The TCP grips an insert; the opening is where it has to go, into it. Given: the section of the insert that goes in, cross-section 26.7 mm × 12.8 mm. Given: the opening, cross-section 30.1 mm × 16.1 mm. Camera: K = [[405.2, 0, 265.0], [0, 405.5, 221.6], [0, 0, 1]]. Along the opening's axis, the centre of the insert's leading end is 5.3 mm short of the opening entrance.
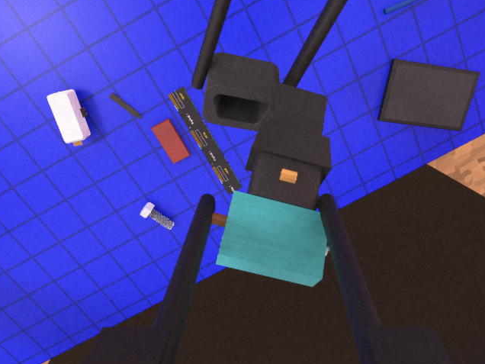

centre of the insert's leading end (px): (300, 97)
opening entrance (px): (240, 110)
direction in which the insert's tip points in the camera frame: [0.18, -0.89, 0.42]
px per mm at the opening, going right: 1.8
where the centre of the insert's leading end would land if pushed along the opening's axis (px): (299, 90)
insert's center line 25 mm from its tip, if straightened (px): (302, 130)
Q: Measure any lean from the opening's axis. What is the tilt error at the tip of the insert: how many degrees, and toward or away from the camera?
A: 9.7° toward the camera
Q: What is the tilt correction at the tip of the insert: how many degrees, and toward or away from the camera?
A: 9.7° away from the camera
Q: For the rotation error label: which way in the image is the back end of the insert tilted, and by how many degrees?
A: Left, 10.4°
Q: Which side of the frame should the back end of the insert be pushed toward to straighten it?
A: Right
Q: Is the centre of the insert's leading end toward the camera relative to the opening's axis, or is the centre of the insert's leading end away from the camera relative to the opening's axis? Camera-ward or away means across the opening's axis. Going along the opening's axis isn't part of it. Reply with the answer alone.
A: toward
